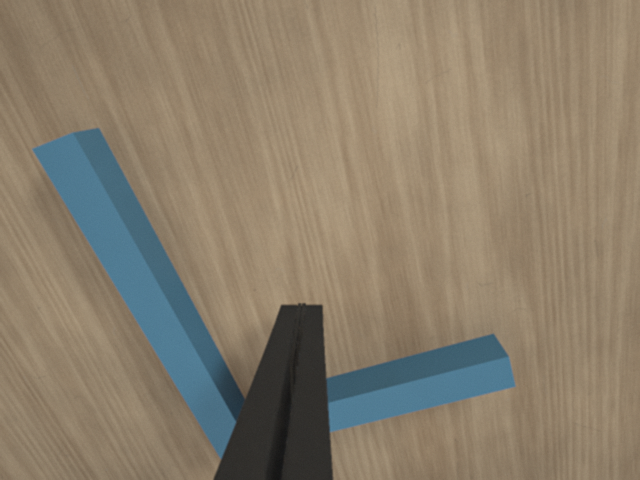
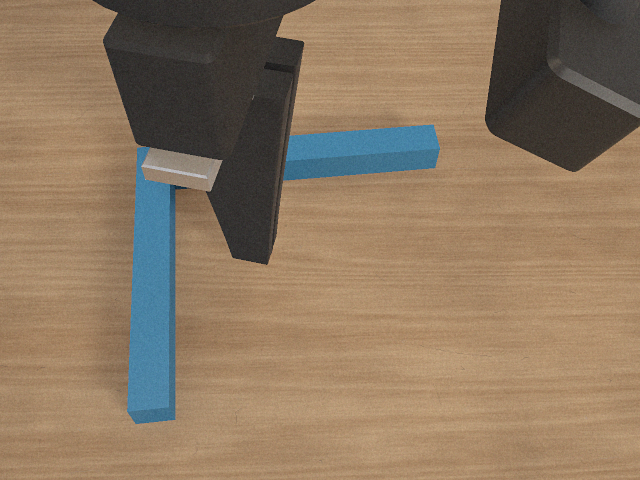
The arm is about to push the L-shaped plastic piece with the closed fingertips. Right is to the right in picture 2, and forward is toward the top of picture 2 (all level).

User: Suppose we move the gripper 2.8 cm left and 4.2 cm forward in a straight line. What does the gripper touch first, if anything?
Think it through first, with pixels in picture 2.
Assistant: Path of the gripper's tip: (254, 248) to (195, 166)
Height above the table: 0.7 cm to 0.7 cm
After 3.3 cm, a finger hits the L-shaped plastic piece at (202, 167).
Answer: The L-shaped plastic piece
